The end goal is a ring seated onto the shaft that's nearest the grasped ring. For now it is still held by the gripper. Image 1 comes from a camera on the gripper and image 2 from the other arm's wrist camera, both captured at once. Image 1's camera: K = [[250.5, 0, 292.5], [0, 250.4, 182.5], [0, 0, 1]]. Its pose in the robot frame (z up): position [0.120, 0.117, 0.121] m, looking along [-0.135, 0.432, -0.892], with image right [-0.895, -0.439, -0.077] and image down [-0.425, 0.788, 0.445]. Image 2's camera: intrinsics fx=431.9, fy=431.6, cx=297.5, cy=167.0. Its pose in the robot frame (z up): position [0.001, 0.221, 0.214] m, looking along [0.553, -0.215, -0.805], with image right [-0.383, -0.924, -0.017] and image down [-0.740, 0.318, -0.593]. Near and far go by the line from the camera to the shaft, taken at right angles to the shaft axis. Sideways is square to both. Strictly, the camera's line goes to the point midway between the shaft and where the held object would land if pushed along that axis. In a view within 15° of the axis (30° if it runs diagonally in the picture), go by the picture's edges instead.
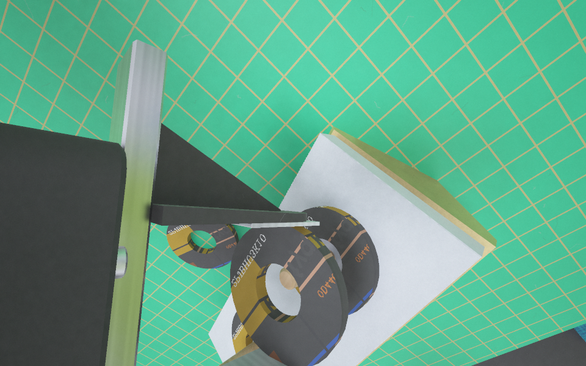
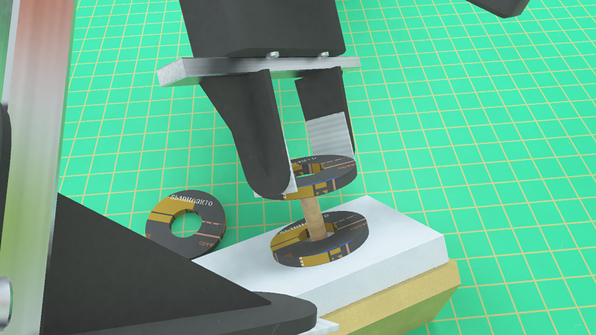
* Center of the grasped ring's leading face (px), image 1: (285, 287)
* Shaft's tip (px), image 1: (285, 279)
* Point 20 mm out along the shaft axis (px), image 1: (237, 304)
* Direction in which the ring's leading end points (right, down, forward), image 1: [0.58, -0.02, 0.81]
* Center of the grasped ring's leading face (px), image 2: (305, 180)
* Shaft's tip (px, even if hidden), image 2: (304, 184)
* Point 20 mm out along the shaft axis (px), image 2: (291, 140)
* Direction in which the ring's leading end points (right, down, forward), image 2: [0.17, 0.95, 0.27]
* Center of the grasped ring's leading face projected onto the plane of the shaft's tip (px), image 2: (307, 185)
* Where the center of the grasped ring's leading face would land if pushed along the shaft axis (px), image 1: (290, 284)

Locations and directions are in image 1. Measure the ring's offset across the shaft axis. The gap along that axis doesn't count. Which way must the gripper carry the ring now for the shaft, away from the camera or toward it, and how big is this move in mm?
Away from the camera, 1.2 mm.

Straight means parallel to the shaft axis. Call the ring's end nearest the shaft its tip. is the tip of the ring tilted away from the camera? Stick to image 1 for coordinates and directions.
yes
